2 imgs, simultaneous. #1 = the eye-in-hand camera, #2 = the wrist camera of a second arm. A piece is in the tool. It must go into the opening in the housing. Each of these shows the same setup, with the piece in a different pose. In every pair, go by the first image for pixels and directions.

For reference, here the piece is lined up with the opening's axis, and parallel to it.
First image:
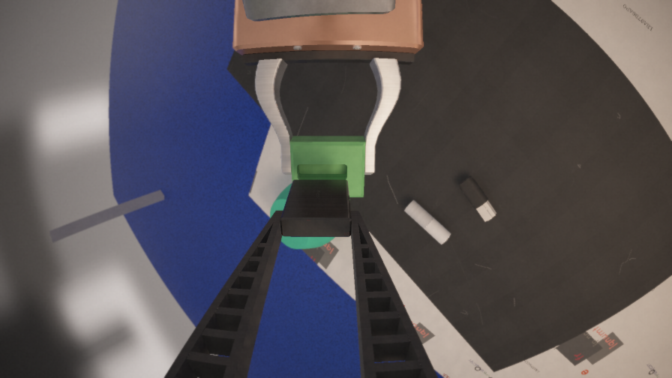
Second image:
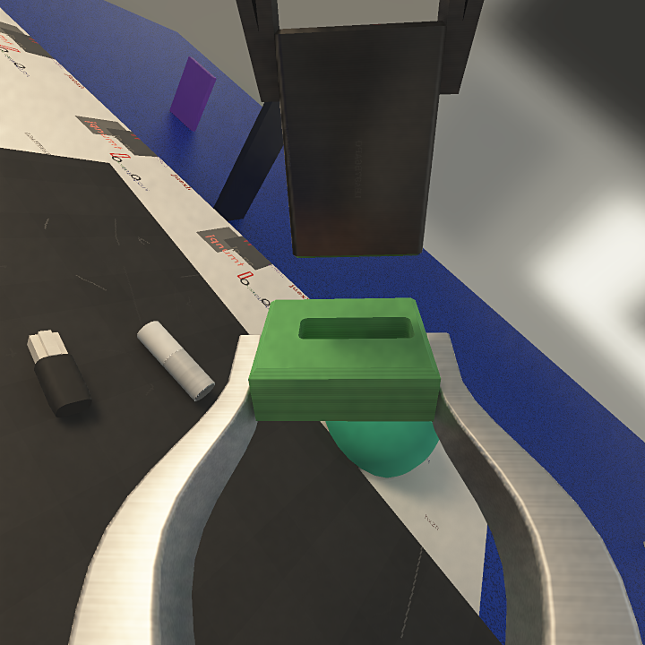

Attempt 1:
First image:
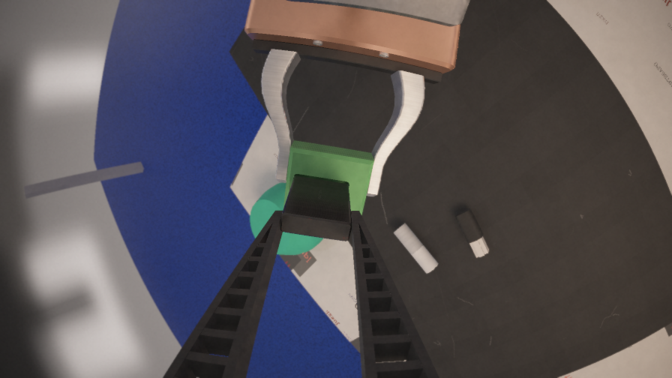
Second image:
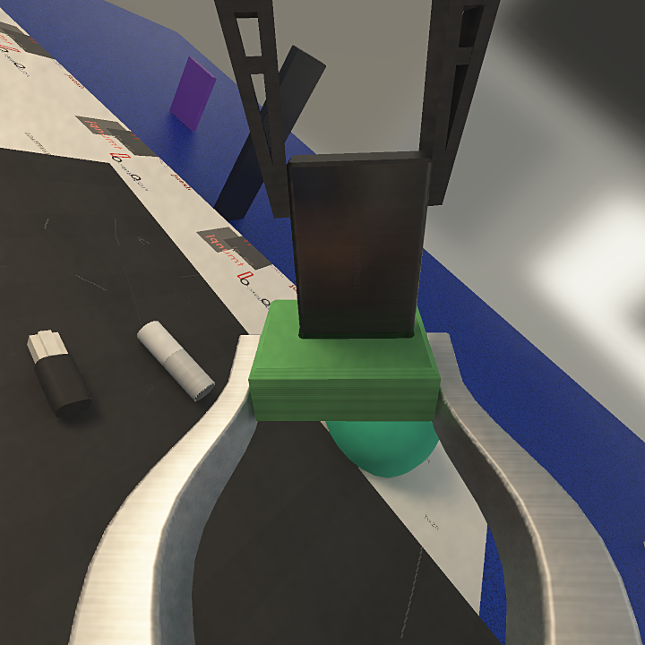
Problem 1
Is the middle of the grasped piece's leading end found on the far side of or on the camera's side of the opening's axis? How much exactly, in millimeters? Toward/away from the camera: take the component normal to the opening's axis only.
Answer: far side, 0.3 mm

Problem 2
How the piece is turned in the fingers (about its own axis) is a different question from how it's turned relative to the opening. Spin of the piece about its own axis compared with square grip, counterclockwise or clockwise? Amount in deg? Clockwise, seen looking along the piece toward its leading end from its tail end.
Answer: clockwise, 10 degrees

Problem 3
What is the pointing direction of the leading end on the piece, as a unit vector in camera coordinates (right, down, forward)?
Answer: [0.00, -0.41, 0.91]

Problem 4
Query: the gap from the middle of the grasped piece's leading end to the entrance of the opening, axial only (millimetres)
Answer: 0.7 mm

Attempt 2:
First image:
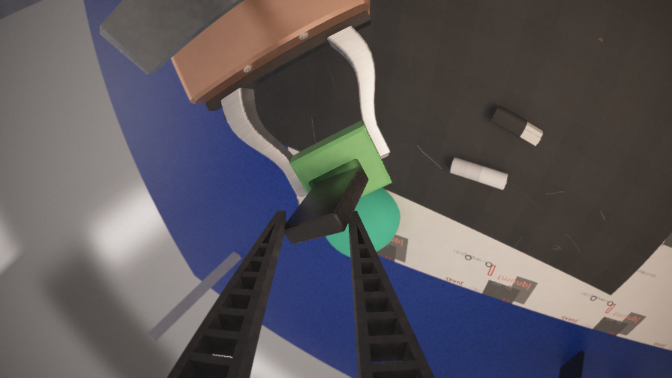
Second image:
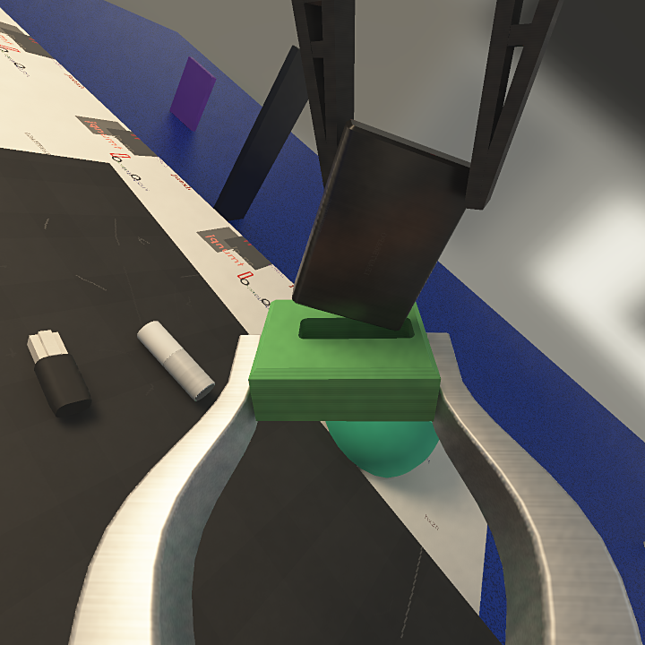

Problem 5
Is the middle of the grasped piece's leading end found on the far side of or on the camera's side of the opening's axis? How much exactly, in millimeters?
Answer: far side, 0.1 mm

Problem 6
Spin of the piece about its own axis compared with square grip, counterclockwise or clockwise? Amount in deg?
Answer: counterclockwise, 31 degrees

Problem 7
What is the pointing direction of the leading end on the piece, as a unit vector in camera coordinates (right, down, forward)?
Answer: [0.32, -0.51, 0.80]

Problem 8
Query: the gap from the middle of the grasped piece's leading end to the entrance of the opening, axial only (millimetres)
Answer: 5.1 mm
